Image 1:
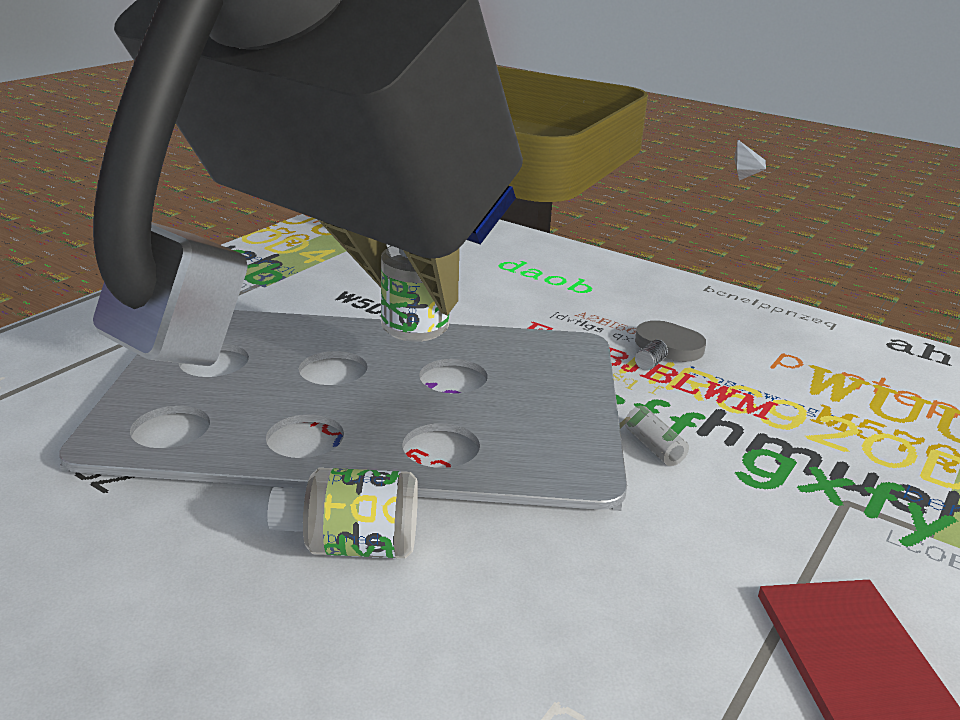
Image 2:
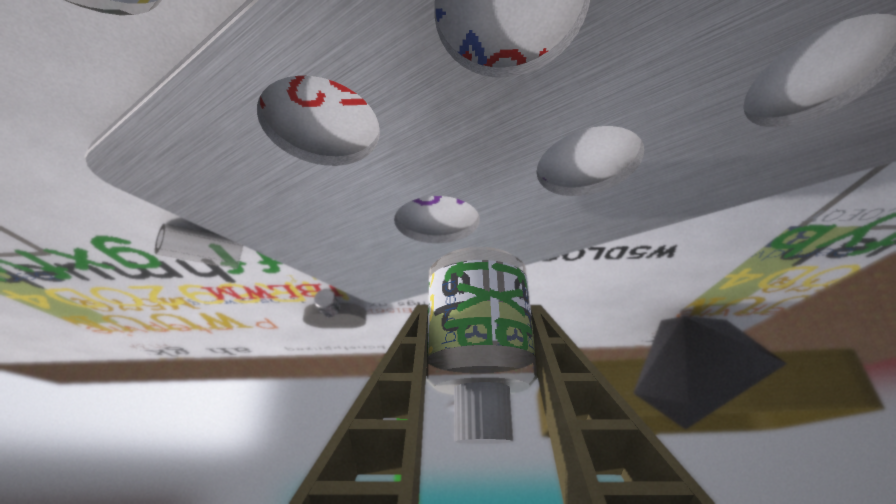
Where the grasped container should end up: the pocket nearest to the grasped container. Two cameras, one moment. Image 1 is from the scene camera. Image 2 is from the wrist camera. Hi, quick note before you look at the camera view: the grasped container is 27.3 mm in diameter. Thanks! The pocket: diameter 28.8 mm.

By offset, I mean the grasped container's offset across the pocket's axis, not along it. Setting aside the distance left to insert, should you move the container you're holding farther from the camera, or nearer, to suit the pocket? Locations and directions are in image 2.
Farther
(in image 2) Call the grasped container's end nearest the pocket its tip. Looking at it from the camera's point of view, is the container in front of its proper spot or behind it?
front
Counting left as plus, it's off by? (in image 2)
-12.0 mm
